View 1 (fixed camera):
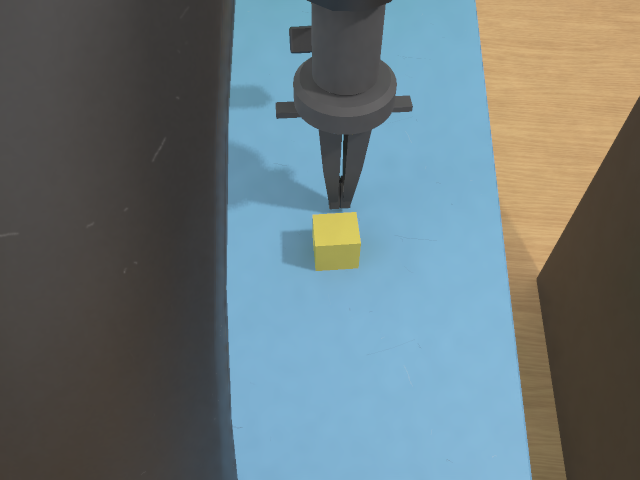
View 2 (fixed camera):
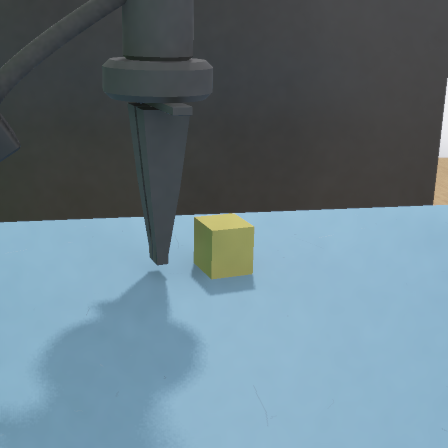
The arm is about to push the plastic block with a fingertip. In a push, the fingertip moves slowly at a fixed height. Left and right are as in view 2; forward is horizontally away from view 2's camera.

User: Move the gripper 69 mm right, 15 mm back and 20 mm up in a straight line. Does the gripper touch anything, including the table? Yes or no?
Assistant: Yes
